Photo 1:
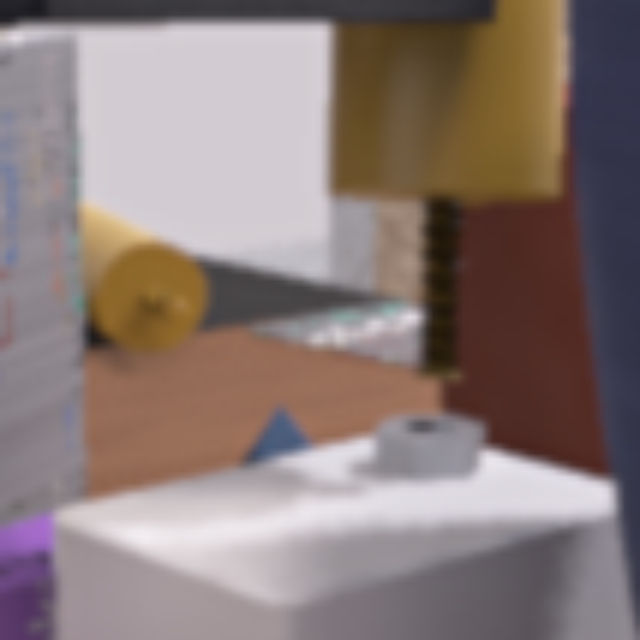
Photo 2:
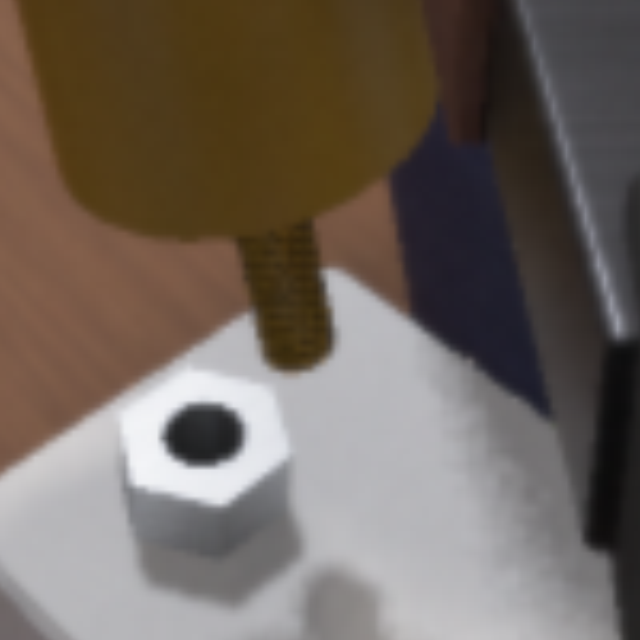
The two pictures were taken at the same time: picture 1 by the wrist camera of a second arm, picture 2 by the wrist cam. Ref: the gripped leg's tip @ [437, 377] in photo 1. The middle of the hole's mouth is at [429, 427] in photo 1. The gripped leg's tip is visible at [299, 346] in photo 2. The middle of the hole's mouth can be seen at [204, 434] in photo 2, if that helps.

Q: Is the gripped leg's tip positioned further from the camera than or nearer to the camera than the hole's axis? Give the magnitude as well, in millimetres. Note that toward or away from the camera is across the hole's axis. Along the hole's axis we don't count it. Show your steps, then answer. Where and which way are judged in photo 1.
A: Photo 1: tip at [437, 377], hole at [429, 427]
Photo 2: tip at [299, 346], hole at [204, 434]
Let g be the gap along the axis, d the offset away from photo 1's camera, and s the offset to the right in photo 1
s ≈ 0.8 mm
In photo 1 it looks 6.0 mm out along the axis: 0.97 g + 0.25 d = 6.0
In photo 2 it looks 7.0 mm across the axis (right is positive): -1.0 d + 0.08 s = 7.0
Solving: g = 8.0 mm, d = -6.9 mm
So: Nearer, 6.9 mm
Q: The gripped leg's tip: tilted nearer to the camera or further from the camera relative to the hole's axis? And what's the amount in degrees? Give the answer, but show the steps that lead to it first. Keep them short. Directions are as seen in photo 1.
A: If it were straight, the gripped leg would be seen about 77° from end-on
It's seen about 88° from end-on
Its rear end leans 88 - 77 = 11° further from the camera, so its tip points nearer to the camera
So: Nearer, 11°
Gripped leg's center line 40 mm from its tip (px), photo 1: [444, 43]
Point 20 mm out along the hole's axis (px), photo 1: [433, 269]
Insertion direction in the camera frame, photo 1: [0.01, 0.97, 0.25]
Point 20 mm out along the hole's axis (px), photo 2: [208, 219]
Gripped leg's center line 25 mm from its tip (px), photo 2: [239, 68]
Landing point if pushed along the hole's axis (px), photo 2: [296, 429]
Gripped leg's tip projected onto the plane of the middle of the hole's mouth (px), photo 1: [436, 441]
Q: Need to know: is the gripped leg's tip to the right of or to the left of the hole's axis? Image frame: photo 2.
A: Right
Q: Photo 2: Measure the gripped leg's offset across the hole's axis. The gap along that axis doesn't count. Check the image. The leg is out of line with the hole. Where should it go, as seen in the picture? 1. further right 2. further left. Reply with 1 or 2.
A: 2
